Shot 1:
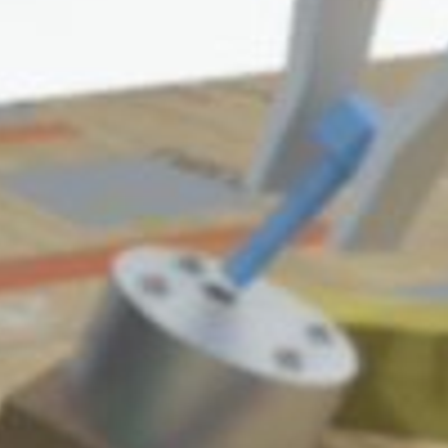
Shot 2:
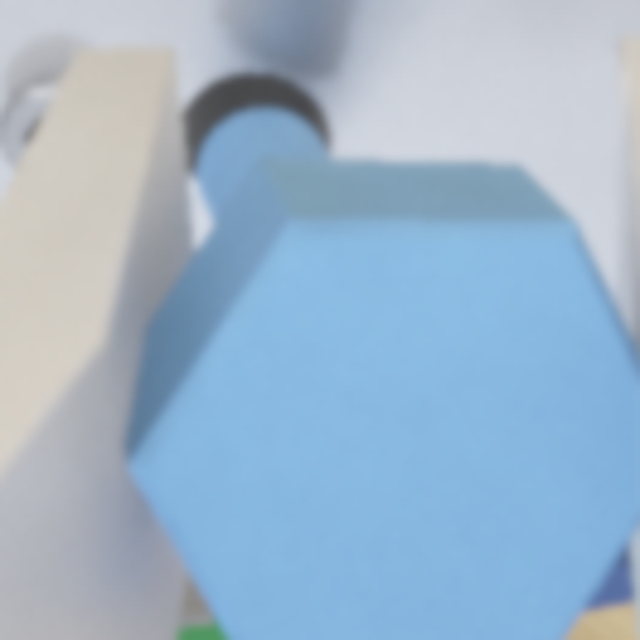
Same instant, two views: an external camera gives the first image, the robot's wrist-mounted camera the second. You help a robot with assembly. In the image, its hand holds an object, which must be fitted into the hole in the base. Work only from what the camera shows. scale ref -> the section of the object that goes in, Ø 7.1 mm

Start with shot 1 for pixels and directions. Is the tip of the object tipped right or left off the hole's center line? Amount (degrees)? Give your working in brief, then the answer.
Tip at (231,278)
30 mm back along its center line: (334,171)
If it were straight, that would be at (292,146)
The difference has a component of 47.8 px right
At about 5.0 px/mm, that's 47.8 / 5.0 = 9.6 mm
Its tail end leans asin(9.6 / 30) = 19° that way, so its tip points left
=> 19° left
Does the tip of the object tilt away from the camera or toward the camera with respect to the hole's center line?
toward
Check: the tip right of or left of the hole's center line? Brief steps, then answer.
Tip at (231,278), hole at (219,293)
Gap along the axis ≈ 4.0 mm
Pushed straight in, it lands at (222,295)
Its miss has a component of 3.6 px right
Scale that way ≈ 4.97 px/mm
Offset = 3.6 / 4.97 = 0.7 mm
=> right
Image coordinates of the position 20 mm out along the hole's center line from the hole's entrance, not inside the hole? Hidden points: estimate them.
(260,206)
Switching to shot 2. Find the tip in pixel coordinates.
(263,172)
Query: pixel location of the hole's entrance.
(255,140)
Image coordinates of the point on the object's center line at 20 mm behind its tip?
(322,280)
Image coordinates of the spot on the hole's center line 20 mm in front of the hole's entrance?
(222,340)
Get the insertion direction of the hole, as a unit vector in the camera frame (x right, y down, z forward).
[-0.10, -0.48, 0.87]
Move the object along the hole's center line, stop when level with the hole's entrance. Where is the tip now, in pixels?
(268,137)
